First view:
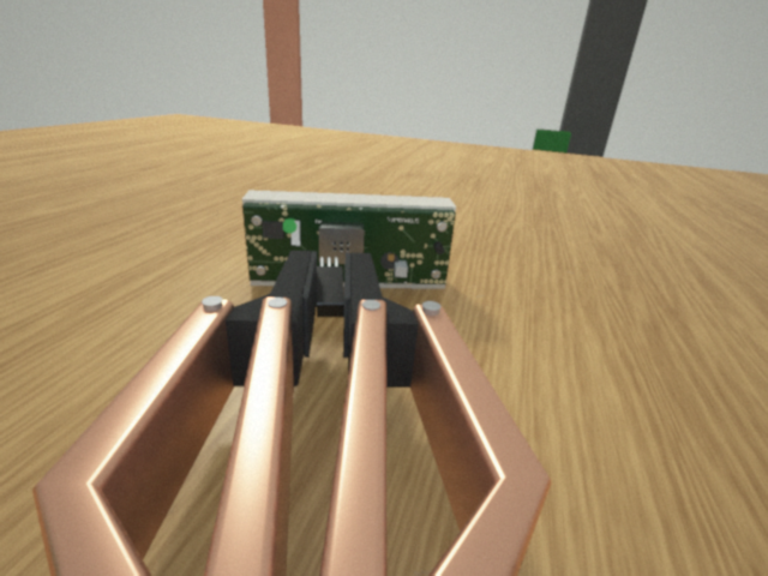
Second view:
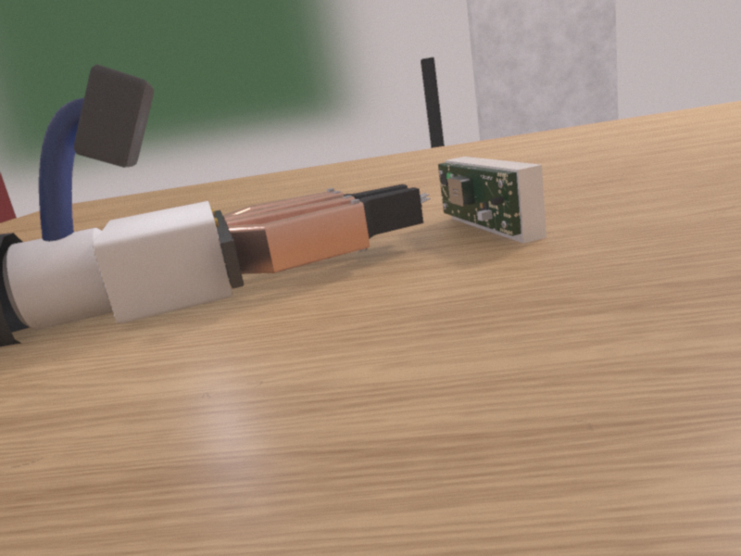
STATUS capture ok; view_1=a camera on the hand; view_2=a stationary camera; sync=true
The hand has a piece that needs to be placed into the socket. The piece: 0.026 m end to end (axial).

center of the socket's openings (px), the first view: (341, 246)
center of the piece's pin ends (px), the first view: (329, 261)
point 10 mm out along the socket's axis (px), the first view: (340, 256)
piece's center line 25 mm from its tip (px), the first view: (330, 307)
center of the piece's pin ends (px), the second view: (427, 195)
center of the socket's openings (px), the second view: (455, 192)
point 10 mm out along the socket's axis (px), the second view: (439, 195)
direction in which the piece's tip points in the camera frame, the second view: [0.87, -0.44, 0.23]
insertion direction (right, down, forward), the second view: [0.94, -0.23, 0.25]
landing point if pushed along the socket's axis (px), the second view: (452, 190)
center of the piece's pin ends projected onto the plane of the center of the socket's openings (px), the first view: (330, 245)

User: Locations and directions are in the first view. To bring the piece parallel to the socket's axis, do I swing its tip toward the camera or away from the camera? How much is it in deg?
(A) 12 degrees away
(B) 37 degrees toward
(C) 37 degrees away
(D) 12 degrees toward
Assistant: A

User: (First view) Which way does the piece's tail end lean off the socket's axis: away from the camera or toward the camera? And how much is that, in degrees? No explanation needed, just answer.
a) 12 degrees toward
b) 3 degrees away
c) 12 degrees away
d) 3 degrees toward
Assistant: c

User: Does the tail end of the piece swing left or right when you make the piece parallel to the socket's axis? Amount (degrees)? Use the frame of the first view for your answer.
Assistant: left, 4 degrees

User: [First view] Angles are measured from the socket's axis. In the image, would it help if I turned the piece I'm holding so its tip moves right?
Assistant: Yes
